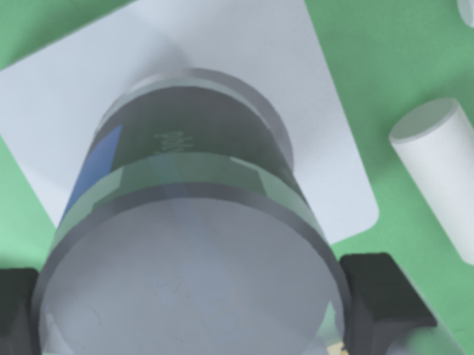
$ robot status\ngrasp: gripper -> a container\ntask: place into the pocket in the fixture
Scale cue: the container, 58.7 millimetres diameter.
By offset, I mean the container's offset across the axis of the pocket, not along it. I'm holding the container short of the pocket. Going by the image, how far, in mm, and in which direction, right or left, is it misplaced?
2 mm, left
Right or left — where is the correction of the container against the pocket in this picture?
Right
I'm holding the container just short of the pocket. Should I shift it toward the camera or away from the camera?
I should shift it away from the camera.
